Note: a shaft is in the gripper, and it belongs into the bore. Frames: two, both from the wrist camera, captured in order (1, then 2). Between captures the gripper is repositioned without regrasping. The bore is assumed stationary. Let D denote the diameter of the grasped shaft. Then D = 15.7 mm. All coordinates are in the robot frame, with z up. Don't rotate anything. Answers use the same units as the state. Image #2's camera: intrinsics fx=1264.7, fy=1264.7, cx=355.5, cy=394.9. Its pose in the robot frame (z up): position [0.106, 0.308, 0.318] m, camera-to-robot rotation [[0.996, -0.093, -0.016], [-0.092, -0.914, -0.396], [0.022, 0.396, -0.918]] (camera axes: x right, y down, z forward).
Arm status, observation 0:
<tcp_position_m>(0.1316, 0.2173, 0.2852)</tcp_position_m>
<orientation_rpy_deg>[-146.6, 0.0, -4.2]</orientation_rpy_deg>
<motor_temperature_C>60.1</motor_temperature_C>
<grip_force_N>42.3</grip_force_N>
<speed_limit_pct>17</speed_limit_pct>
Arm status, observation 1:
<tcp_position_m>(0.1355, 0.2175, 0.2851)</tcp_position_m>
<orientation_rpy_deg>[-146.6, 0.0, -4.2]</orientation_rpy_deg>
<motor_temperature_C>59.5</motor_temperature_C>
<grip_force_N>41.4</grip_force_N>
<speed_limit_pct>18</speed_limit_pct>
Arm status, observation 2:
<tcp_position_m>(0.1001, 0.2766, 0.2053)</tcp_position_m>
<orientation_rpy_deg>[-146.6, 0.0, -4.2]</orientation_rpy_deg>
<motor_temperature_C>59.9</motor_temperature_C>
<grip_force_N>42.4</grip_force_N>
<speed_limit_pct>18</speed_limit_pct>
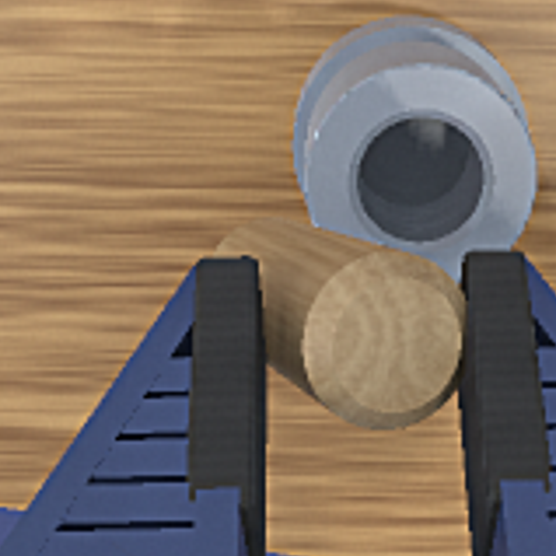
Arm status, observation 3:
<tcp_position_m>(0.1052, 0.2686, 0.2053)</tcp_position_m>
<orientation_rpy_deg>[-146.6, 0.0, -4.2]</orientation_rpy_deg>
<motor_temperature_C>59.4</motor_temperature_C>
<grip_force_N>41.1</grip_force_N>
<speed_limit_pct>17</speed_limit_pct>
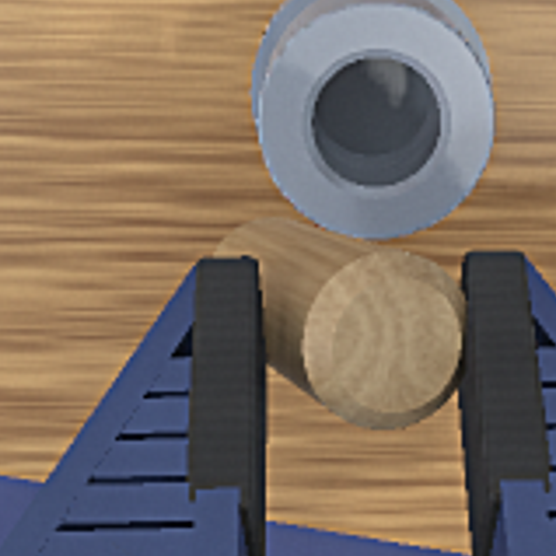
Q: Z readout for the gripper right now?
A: 0.2053
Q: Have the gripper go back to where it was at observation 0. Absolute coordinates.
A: (0.1316, 0.2173, 0.2852)
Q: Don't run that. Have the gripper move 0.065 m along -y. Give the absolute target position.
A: (0.1052, 0.2036, 0.2053)
